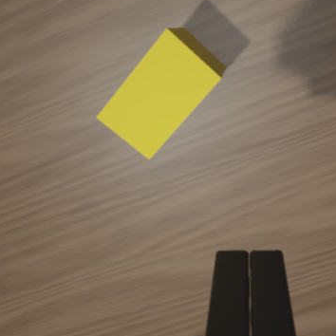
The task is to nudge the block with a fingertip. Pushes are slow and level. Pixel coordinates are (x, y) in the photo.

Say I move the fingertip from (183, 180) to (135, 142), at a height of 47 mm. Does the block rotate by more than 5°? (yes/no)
yes
